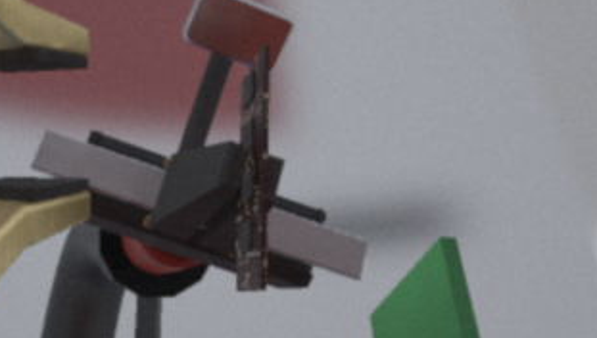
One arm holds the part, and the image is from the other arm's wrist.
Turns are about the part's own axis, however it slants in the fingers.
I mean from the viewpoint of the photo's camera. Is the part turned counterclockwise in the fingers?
Yes
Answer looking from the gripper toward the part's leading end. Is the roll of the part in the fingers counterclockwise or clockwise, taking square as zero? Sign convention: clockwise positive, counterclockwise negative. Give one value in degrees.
+14
